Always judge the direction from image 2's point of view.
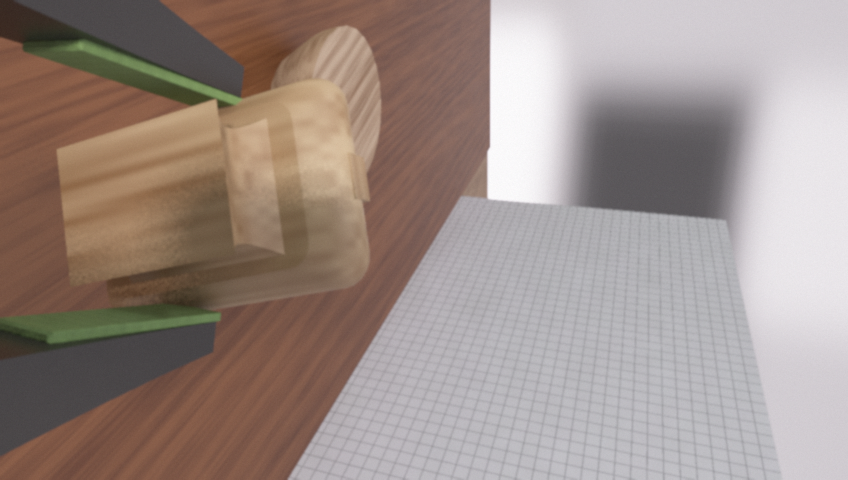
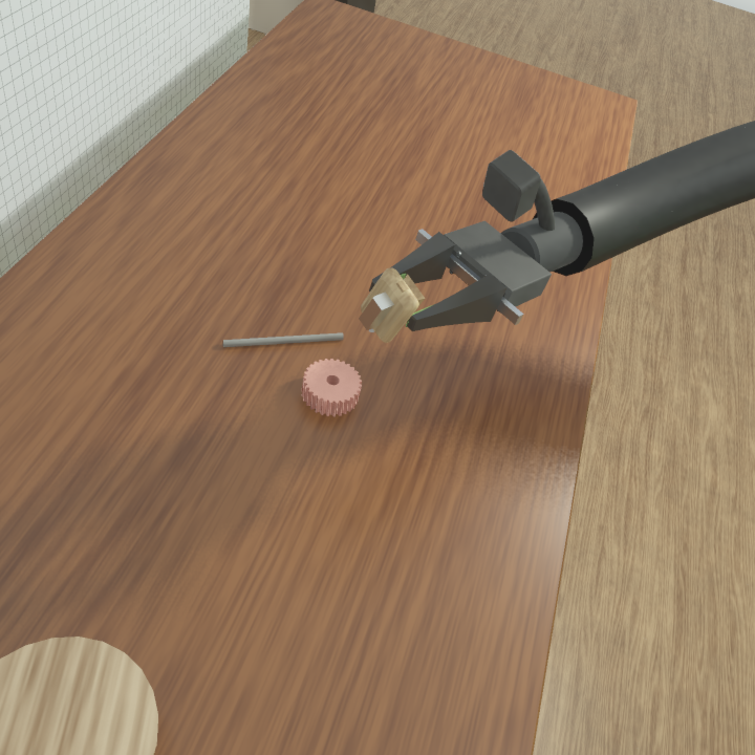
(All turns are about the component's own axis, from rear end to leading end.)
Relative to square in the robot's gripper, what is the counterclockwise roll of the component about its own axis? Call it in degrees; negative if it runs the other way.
-16.2
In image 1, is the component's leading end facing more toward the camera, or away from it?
Away
